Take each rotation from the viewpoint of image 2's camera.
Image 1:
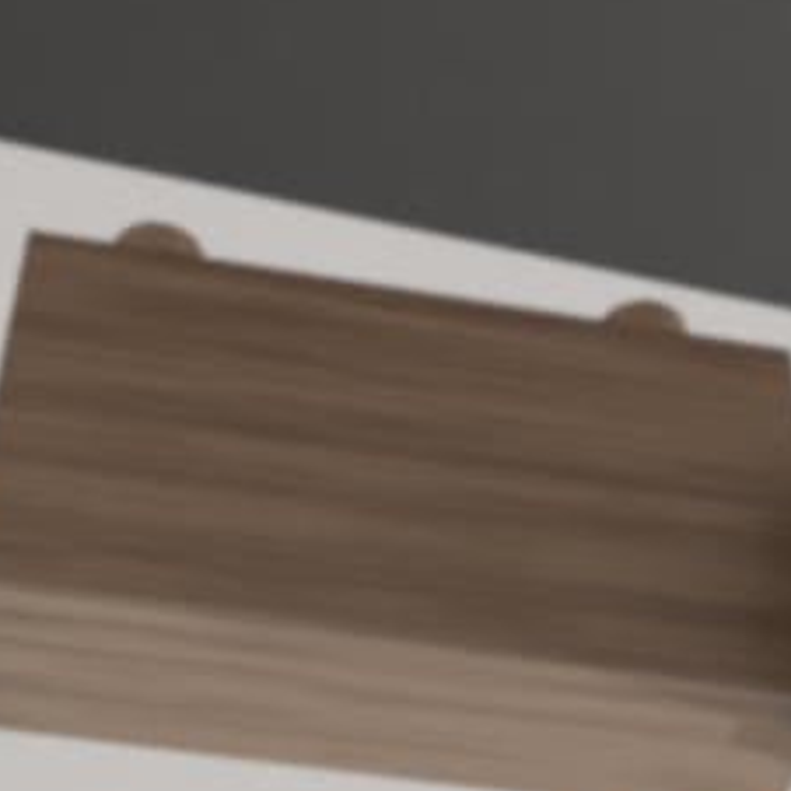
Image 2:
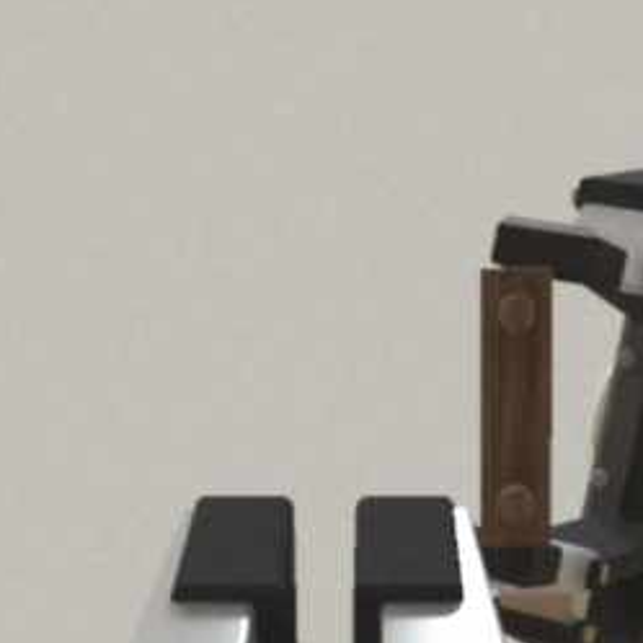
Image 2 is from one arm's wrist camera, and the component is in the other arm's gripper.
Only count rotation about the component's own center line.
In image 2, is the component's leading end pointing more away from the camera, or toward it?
Toward
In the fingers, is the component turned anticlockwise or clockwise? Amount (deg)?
Anticlockwise, 12 degrees
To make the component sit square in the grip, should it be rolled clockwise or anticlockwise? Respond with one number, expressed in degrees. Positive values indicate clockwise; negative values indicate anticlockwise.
12
